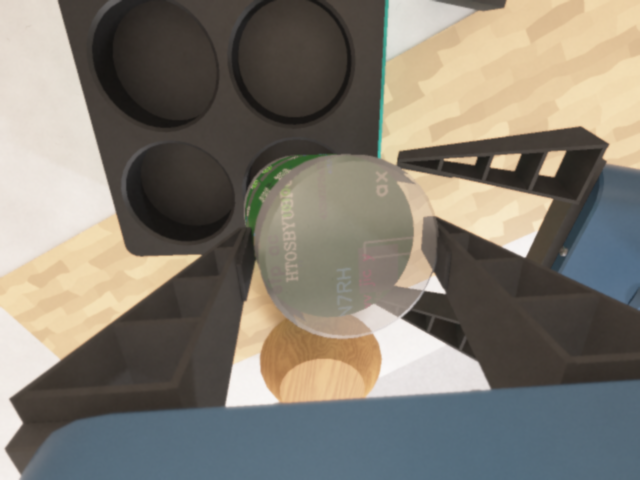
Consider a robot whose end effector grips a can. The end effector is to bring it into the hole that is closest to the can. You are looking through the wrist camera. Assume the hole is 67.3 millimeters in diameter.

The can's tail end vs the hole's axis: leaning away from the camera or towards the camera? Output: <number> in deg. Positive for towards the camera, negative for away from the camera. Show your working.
Leading end at (298,210)
50 mm back along its center line: (317,224)
If it were straight, that would be at (297,250)
The difference has a component of 24.5 px towards the camera
At about 1.88 px/mm, that's 24.5 / 1.88 = 13.0 mm
Its tail end leans asin(13.0 / 50) = 15° that way, so its leading end points away from the camera
Answer: 15

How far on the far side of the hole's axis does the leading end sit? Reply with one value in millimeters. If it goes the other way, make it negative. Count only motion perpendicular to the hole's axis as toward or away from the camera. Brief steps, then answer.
Leading end at (298,210), hole at (297,192)
Gap along the axis ≈ 24.4 mm
Pushed straight in, it lands at (298,195)
Its miss has a component of 2.8 px away from the camera
Scale that way ≈ 1.46 px/mm
Offset = 2.8 / 1.46 = 1.9 mm
Answer: 1.9

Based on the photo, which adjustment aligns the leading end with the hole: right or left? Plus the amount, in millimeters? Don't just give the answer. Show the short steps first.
Leading end at (298,210), hole at (297,192)
Gap along the axis ≈ 24.4 mm
Pushed straight in, it lands at (298,195)
Its miss has a component of 1.1 px right
Scale that way ≈ 1.55 px/mm
Offset = 1.1 / 1.55 = 0.7 mm
Answer: 0.7 mm left

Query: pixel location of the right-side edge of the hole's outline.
(349,194)

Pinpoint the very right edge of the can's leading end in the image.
(346,210)

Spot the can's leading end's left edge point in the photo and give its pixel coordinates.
(247,209)

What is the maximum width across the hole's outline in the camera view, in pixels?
104

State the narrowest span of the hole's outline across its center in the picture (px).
98

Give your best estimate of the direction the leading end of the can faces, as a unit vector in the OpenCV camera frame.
[-0.23, -0.20, 0.95]
